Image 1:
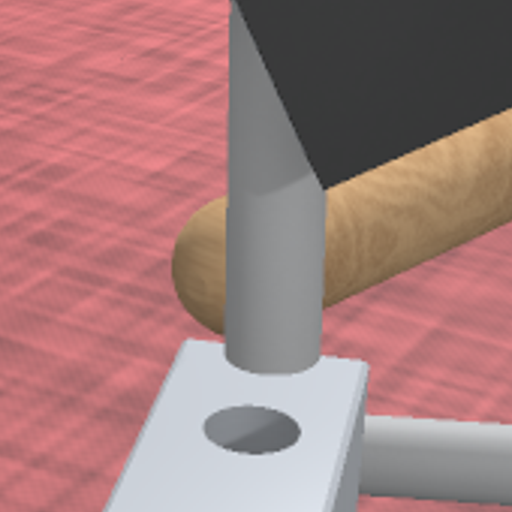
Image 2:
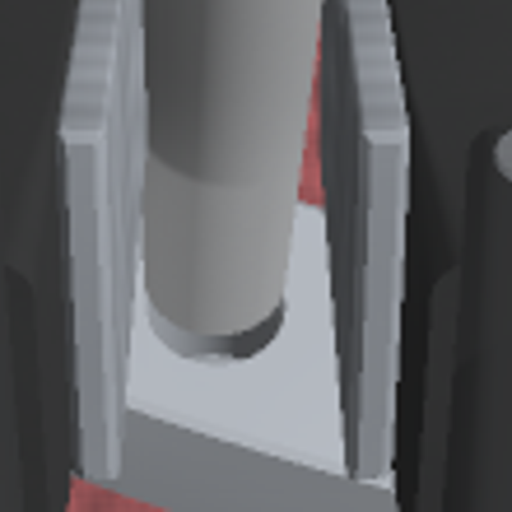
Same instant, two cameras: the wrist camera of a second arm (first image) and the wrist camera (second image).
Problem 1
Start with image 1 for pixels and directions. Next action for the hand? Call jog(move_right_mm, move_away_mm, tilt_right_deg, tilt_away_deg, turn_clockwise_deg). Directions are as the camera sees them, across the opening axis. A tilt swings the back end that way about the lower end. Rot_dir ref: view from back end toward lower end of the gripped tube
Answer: jog(-1.9, -0.2, 2, -1, 0)
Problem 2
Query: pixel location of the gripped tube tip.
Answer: x=272, y=353
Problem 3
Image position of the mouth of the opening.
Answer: x=251, y=429
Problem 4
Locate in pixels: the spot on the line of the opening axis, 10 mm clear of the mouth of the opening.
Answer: x=256, y=354
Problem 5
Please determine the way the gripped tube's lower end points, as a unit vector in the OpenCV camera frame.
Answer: [-0.02, 0.91, 0.40]
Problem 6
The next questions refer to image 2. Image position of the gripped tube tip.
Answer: x=214, y=275
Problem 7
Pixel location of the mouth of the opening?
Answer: x=215, y=305
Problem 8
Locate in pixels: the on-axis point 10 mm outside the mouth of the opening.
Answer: x=217, y=256
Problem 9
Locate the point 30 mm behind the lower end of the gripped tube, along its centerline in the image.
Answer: x=227, y=80
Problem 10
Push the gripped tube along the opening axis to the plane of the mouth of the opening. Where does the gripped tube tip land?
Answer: x=213, y=324
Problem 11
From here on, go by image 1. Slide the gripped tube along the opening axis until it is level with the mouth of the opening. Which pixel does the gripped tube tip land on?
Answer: x=267, y=429
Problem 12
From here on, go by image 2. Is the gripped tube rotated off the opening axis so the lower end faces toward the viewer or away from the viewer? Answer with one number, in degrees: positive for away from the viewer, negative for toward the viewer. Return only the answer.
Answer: -2
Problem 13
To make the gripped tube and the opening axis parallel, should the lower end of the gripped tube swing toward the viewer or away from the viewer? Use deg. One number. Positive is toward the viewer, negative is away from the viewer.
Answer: -2
